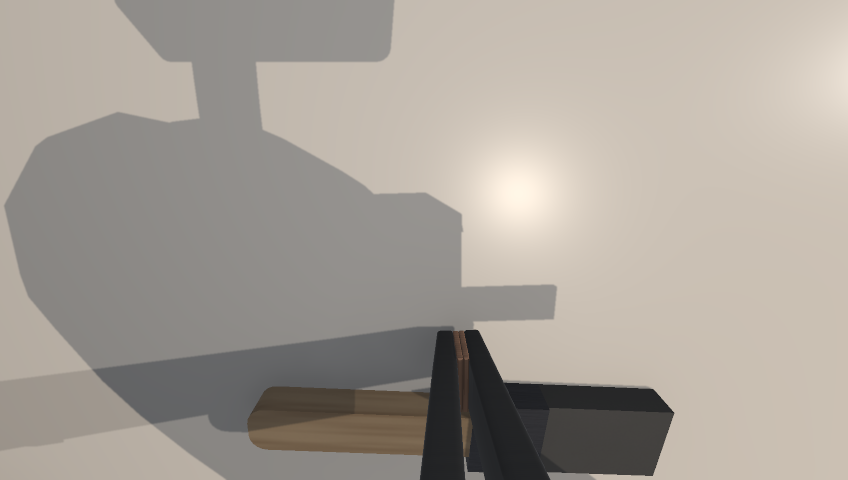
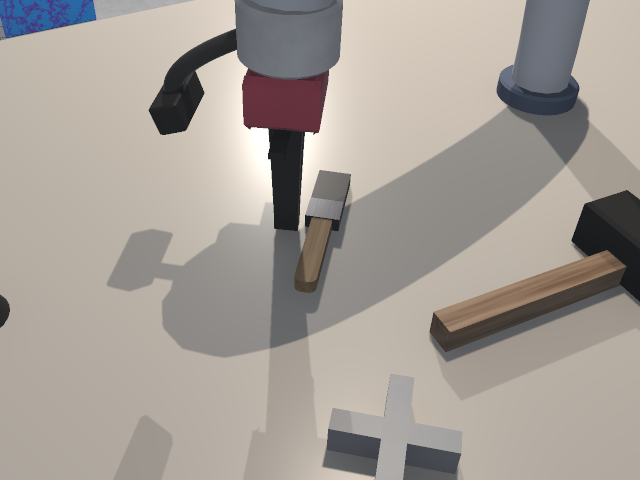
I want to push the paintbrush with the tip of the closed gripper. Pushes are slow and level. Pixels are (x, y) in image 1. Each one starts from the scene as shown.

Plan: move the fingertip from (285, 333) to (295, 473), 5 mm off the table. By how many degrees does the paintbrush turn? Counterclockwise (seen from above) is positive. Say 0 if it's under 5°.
28

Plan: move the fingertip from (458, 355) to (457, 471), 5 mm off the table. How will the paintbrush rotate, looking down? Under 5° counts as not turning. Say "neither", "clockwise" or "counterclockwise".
counterclockwise
